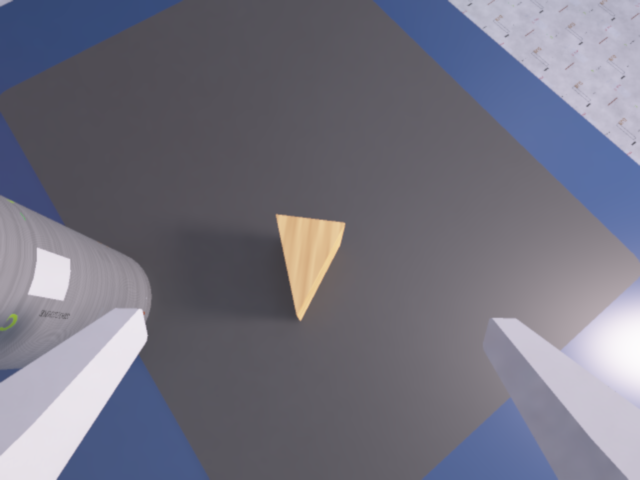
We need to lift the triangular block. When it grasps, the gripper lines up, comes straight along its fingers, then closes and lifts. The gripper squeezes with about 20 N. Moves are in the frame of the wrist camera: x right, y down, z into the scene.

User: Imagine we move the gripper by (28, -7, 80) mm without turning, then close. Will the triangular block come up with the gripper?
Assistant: Yes.

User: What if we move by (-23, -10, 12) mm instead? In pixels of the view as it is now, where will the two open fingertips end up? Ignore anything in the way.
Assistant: (95, 284) and (401, 292)

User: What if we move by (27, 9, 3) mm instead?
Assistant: (234, 349) and (566, 358)

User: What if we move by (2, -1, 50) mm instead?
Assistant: (204, 294) and (437, 300)

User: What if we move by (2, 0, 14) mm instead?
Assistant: (169, 313) and (471, 321)

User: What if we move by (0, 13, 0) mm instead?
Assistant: (144, 366) and (486, 374)

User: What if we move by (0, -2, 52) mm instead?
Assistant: (202, 292) and (431, 298)

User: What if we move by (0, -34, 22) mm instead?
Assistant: (174, 217) and (457, 224)
